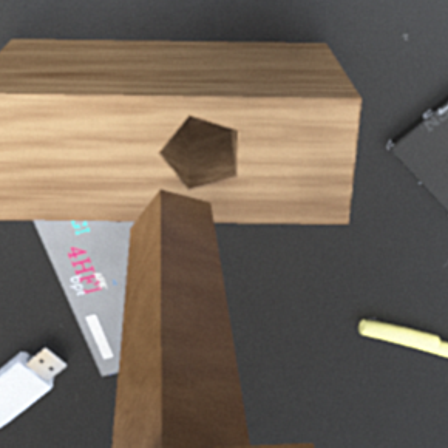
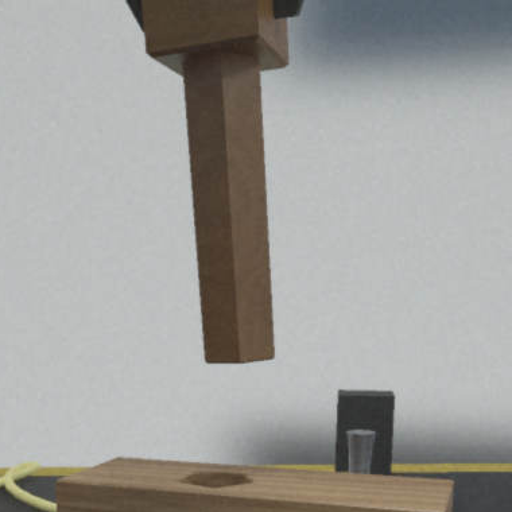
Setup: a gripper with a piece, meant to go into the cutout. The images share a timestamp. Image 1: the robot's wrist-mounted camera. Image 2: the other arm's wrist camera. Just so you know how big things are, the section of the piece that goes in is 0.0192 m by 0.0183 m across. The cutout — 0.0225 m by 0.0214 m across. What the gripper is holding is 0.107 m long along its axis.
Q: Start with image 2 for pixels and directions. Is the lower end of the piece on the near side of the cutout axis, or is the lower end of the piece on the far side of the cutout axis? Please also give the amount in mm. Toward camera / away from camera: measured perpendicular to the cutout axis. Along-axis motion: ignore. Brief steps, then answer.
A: Image 2: tip at [239, 360], cutout at [216, 478]
Image 1: tip at [174, 225], cutout at [202, 153]
Let g be the gap along the axis, d the offset away from image 2's camera, and s the offset to the right in image 2
s ≈ 6.7 mm
In image 2 it looks 32.6 mm out along the axis: 0.98 g + 0.21 d = 32.6
In image 1 it looks 16.2 mm out along the axis: 0.44 g + 0.86 d + 0.27 s = 16.2
Solving: g = 33.3 mm, d = -0.3 mm
Final answer: 0.3 mm to the near side
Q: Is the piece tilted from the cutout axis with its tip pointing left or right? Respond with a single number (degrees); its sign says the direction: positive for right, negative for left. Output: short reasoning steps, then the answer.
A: Tip at [239, 360]
50 mm back along its center line: [227, 166]
If it were straight, that would be at [241, 166]
The difference has a component of 13.6 px left
At about 3.84 px/mm, that's 13.6 / 3.84 = 3.5 mm
Its back end leans asin(3.5 / 50) = 4° that way, so its tip points right
Final answer: 4
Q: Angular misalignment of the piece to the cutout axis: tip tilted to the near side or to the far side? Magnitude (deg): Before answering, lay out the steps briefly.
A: Tip at [239, 360]
50 mm back along its center line: [227, 166]
If it were straight, that would be at [241, 166]
The difference has a component of 0.9 px to the near side
At about 0.69 px/mm, that's 0.9 / 0.69 = 1.3 mm
Its back end leans asin(1.3 / 50) = 1° that way, so its tip points to the far side
Final answer: 1 deg to the far side
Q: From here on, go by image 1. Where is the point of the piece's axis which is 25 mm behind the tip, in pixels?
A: [177, 291]
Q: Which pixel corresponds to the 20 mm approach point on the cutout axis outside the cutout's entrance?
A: [202, 189]
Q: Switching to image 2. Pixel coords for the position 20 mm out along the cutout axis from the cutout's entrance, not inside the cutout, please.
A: [215, 409]
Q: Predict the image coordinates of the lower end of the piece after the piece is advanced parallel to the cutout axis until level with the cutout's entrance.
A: [239, 479]
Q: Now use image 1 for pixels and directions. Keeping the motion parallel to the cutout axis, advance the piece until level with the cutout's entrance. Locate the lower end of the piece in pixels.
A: [178, 159]
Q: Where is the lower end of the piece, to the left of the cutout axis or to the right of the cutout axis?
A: left
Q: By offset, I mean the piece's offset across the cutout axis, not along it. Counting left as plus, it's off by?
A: 6.4 mm
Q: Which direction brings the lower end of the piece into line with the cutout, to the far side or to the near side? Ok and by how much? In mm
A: 1.8 mm to the near side
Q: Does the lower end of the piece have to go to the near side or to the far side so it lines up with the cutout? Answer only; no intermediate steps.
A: near side
